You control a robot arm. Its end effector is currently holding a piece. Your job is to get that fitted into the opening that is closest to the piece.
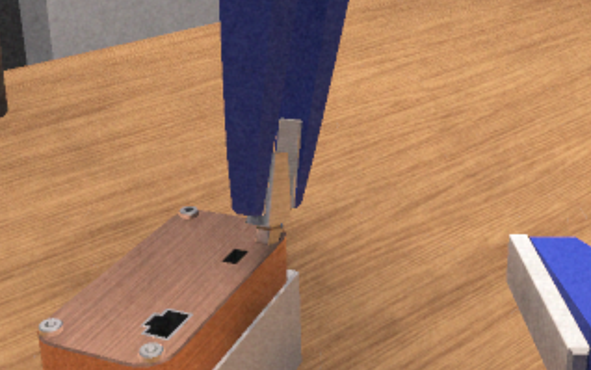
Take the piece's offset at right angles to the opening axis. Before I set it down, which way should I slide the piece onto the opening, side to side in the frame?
Left
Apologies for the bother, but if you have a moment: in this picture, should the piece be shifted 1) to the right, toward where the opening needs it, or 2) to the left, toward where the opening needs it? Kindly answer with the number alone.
2
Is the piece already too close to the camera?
No
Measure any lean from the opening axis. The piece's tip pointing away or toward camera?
toward
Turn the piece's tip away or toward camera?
away
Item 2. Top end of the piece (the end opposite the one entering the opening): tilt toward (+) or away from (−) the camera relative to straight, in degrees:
-19°
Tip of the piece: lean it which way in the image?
Right
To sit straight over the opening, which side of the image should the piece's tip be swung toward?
Right
